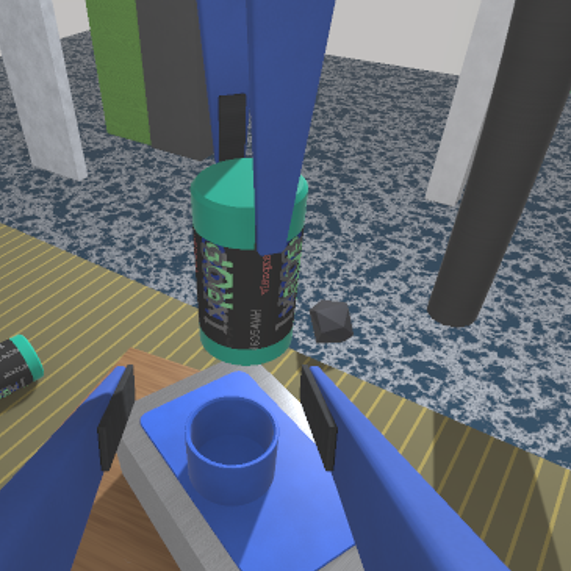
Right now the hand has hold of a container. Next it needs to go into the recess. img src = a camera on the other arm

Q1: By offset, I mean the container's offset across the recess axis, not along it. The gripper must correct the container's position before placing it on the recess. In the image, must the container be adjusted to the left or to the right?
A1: To the left
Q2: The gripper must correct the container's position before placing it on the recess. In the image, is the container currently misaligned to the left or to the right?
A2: To the right
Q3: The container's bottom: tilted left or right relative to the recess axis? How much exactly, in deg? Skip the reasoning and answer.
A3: 0.3° right
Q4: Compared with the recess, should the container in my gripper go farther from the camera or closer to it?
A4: It should go closer to the camera.
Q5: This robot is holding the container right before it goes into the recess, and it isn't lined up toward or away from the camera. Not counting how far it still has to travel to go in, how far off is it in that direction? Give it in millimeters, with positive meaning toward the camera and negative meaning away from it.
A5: -5.4 mm
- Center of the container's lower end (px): (245, 336)
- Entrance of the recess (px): (231, 429)
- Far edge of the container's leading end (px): (245, 310)
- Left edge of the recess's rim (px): (189, 428)
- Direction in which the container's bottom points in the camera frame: [0.02, 0.69, 0.73]
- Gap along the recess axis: 0.0730 m
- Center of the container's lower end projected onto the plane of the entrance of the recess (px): (243, 422)
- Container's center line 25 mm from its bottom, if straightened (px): (246, 298)
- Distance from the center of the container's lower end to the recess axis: 0.0091 m
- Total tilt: 0.4°
